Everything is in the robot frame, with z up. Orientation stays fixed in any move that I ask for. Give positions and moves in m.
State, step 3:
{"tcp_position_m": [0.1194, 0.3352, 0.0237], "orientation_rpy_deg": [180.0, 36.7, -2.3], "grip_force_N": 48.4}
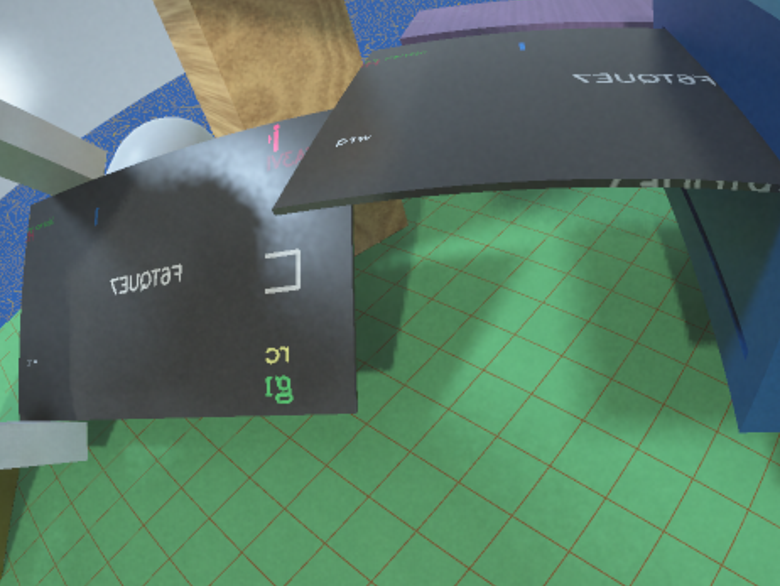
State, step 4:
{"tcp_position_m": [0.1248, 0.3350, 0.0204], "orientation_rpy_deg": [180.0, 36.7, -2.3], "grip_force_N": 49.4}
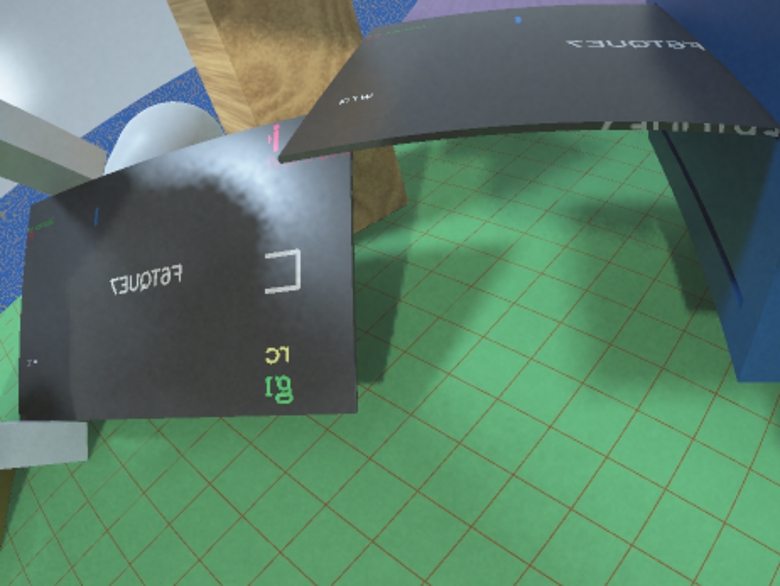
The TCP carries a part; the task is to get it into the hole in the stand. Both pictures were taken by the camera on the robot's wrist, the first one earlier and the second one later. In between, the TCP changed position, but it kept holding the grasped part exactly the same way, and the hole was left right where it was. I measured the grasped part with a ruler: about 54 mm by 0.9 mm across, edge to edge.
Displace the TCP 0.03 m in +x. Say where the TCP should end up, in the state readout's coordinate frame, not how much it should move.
[0.1548, 0.3350, 0.0204]
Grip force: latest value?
49.4 N
